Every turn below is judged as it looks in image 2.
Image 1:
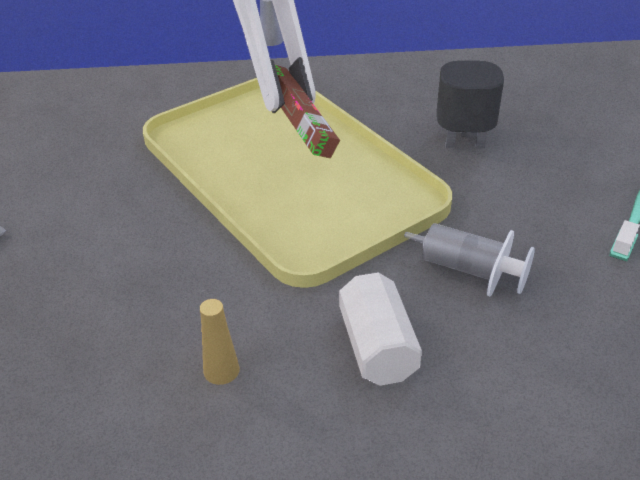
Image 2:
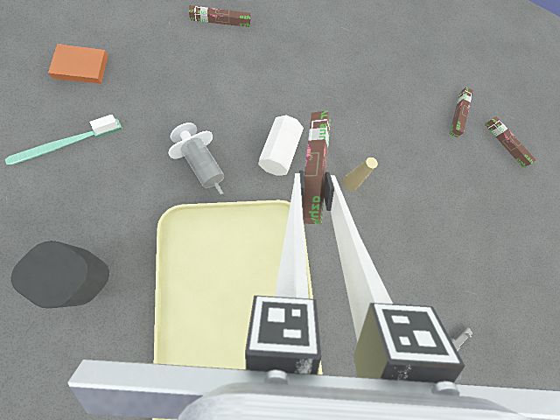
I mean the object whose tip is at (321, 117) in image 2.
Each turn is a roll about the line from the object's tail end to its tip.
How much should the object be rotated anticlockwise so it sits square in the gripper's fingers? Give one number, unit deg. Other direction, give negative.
-19
